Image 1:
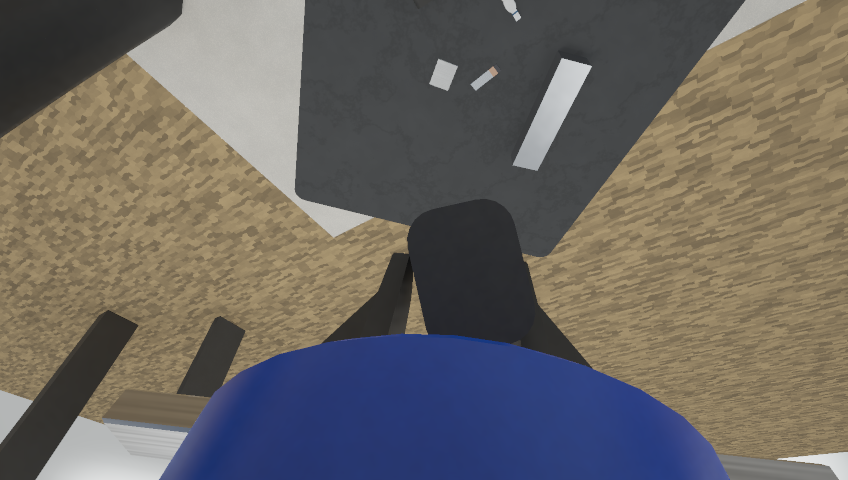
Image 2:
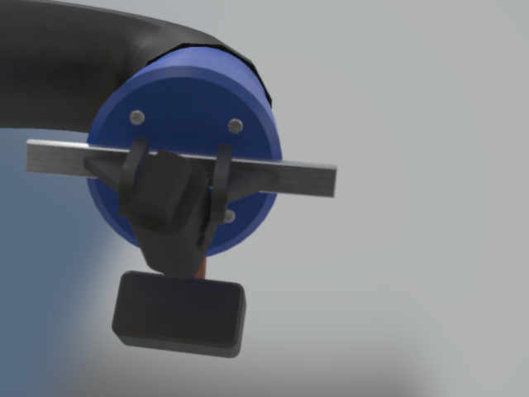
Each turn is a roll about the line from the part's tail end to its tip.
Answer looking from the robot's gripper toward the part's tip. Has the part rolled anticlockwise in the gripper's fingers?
yes
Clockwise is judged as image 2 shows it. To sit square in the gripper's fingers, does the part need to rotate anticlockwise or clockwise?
anticlockwise
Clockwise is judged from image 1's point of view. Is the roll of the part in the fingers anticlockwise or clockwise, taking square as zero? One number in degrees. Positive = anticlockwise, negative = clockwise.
17
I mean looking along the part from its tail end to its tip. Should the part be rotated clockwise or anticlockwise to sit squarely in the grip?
clockwise
